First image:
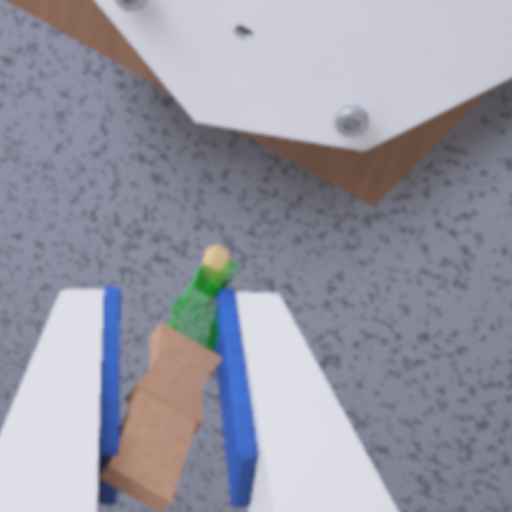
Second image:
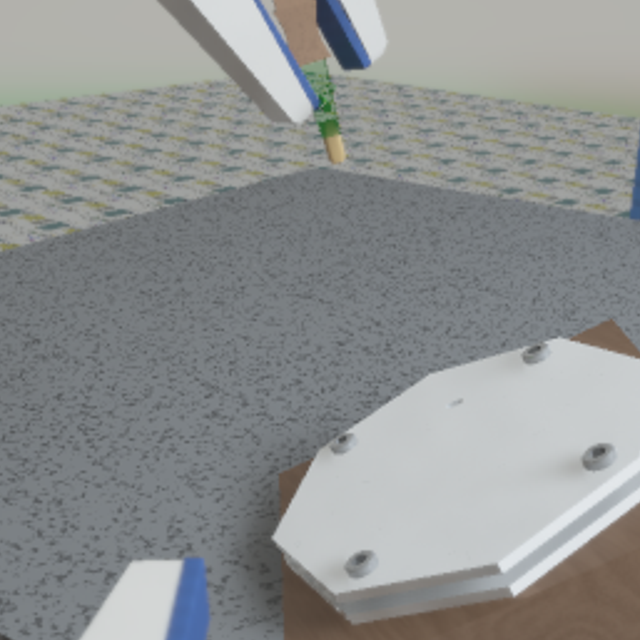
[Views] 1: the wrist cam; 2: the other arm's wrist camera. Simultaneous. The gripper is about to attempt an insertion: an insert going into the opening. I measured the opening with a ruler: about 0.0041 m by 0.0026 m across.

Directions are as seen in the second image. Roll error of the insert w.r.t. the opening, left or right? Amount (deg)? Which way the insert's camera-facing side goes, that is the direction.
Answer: Can't tell exactly from this view: somewhere between 7.0° left and 23.0° right. A closer look or another angle would help.
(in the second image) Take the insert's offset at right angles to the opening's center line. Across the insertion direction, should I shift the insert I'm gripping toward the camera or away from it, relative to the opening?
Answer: I should shift it toward the camera.
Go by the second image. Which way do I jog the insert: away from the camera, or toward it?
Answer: toward
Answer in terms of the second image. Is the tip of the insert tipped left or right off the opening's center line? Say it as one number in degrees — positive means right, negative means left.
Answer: -10.0
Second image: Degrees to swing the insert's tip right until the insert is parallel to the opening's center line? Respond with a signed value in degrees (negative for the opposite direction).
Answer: 10.0
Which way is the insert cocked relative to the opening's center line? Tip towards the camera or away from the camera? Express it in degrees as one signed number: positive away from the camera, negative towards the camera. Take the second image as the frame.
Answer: -0.1
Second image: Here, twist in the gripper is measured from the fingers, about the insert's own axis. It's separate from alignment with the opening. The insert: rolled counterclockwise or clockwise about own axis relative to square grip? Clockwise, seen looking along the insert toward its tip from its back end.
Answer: Clockwise
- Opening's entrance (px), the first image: [243, 33]
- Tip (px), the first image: [220, 251]
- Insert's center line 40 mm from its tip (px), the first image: [141, 474]
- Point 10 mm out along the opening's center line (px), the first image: [241, 59]
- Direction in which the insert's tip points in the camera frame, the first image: [0.30, -0.54, 0.79]
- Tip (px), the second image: [338, 162]
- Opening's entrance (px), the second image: [454, 403]
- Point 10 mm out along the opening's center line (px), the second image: [437, 367]
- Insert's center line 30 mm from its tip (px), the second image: [295, 10]
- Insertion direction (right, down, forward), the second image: [0.43, 0.79, 0.45]
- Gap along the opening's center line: 60.0 mm
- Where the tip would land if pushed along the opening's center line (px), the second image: [453, 400]
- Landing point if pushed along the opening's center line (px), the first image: [237, 40]
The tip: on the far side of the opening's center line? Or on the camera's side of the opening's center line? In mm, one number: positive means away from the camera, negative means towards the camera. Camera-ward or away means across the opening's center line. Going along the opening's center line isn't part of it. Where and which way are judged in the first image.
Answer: 1.7
